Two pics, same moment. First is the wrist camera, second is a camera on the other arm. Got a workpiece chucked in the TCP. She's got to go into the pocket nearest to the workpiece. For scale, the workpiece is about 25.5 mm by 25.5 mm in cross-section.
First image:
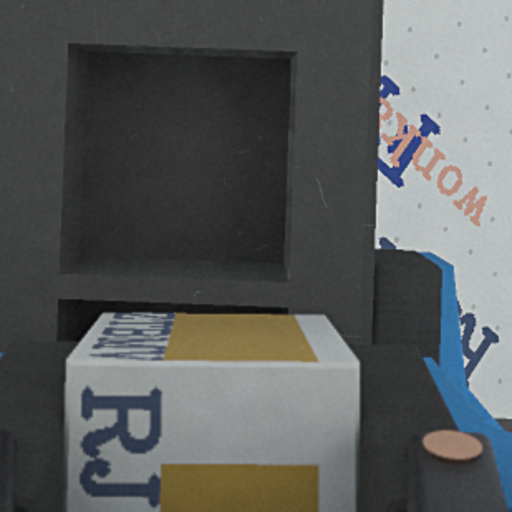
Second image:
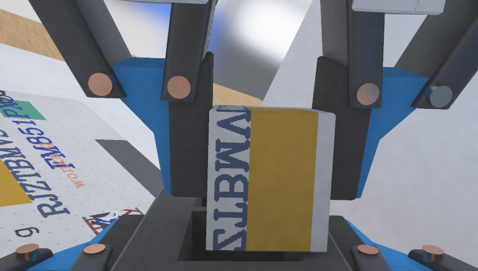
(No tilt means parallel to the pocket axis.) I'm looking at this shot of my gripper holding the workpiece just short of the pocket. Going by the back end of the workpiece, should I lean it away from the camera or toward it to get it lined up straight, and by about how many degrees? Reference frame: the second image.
Toward the camera, 3°
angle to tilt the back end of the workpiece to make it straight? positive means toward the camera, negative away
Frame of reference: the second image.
+3°
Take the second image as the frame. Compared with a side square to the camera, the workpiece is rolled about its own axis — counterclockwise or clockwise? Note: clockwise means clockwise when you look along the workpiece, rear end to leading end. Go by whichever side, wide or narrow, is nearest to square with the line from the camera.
Counterclockwise
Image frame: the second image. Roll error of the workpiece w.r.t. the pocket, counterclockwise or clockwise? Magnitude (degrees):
1° counterclockwise
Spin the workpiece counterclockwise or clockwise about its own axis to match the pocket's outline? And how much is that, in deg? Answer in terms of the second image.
1° clockwise
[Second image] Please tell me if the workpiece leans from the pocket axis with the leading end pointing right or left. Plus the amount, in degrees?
1° left
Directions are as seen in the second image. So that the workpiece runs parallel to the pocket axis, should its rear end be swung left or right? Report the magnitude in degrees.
1° left
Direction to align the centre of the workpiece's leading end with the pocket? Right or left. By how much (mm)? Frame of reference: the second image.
5.1 mm left
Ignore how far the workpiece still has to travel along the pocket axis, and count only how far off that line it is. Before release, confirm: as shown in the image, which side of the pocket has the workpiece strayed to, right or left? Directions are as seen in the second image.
Right
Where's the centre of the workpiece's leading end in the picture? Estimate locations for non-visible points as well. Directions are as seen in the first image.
(212, 426)
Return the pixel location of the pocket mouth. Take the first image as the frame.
(168, 419)
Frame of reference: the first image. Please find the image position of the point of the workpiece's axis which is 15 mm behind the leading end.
(212, 464)
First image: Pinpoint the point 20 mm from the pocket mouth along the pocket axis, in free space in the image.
(153, 481)
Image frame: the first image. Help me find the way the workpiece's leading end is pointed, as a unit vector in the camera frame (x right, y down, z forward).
[-0.02, 0.07, 1.00]
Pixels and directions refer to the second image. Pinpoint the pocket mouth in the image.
(239, 232)
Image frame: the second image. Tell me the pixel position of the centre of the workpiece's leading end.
(260, 228)
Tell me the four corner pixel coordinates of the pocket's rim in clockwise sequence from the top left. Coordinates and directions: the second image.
(192, 210), (285, 211), (304, 261), (176, 261)
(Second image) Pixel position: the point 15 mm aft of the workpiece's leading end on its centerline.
(263, 168)
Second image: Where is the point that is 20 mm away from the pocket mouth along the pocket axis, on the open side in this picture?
(240, 153)
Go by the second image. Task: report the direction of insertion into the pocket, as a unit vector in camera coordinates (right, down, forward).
[-0.01, 0.99, 0.17]
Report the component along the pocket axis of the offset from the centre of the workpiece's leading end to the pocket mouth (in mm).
1.1
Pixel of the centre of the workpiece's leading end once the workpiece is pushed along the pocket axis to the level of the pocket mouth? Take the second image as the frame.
(260, 232)
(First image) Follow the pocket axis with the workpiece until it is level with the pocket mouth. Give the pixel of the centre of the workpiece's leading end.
(212, 423)
